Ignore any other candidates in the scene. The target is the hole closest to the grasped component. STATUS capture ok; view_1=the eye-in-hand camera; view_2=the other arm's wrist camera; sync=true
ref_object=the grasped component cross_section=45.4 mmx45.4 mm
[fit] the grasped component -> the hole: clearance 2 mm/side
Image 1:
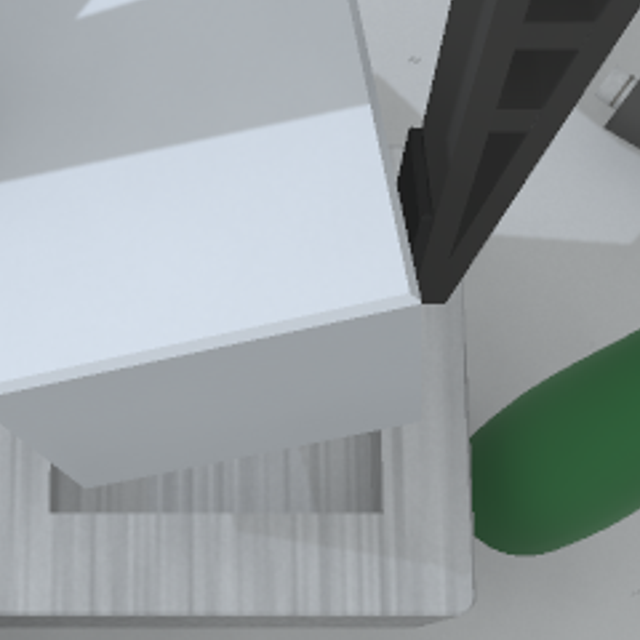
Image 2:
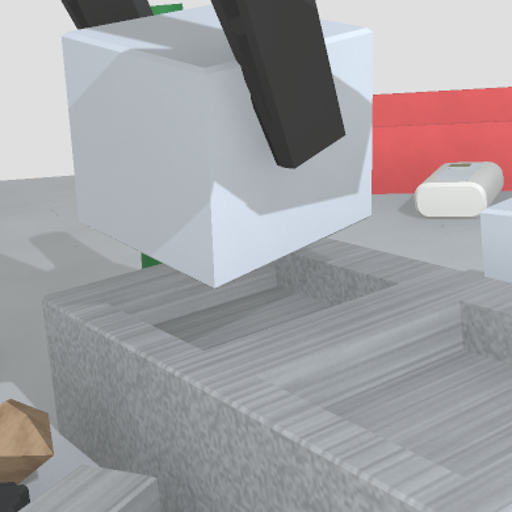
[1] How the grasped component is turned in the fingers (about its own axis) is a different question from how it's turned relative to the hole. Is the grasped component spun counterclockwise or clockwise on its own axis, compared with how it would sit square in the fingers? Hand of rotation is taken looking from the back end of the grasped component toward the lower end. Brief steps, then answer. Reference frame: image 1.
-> Across its lower end, its midline runs from [72, 334] to [381, 265]
Square in the fingers, that would run from [71, 311] to [384, 288]
So it's rolled about 9° counterclockwise
Answer: counterclockwise

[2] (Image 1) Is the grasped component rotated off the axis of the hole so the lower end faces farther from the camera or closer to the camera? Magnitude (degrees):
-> 2° closer

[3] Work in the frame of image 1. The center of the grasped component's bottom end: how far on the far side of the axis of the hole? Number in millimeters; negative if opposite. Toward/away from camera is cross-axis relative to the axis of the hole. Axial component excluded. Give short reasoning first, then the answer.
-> Image 1: lower end at [223, 300], hole at [215, 351]
Image 2: lower end at [226, 222], hole at [244, 291]
Let g be the gap along the axis, d the offset away from image 1's camera, and s the offset to the right in image 1
s ≈ 0.5 mm
In image 1 it looks 7.0 mm out along the axis: 0.29 g + 0.96 d = 7.0
In image 2 it looks 15.4 mm out along the axis: 0.95 g - 0.13 d + 0.27 s = 15.4
Solving: g = 16.4 mm, d = 2.3 mm
Answer: 2.3

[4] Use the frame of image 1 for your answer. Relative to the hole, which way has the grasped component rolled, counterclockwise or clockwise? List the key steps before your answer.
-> Across its lower end, its midline runs from [72, 334] to [381, 265]
Matched to the hole, that would run from [71, 311] to [384, 289]
So it's rolled about 9° counterclockwise
Answer: counterclockwise

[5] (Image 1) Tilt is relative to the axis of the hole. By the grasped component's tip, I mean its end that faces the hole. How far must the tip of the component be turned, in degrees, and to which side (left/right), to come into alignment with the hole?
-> 11 degrees, left
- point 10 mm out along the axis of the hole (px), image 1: [217, 331]
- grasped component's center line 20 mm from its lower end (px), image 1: [196, 239]
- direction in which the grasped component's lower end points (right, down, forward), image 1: [0.19, 0.20, 0.96]
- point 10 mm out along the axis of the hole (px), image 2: [239, 247]
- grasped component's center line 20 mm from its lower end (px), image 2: [222, 136]
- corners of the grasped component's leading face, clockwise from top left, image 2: [85, 225], [234, 171], [365, 219], [215, 289]
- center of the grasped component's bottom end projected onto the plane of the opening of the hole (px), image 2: [233, 293]
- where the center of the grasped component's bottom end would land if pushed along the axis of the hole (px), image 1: [220, 336]

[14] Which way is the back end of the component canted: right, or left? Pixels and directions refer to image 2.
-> It's canted right.

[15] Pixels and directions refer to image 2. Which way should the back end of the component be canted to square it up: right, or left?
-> It should be canted left.
